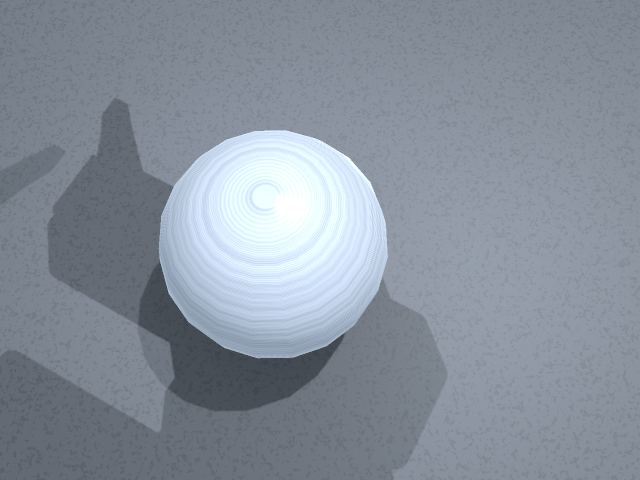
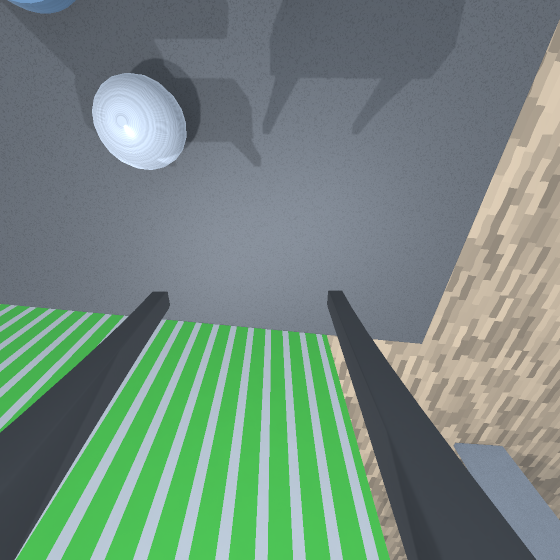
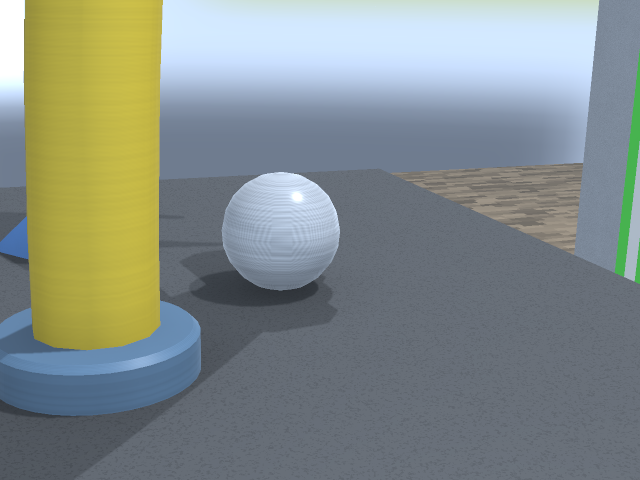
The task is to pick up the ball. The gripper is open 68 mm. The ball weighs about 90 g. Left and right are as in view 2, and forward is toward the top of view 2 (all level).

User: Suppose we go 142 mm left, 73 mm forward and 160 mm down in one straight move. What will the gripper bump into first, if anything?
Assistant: The ball
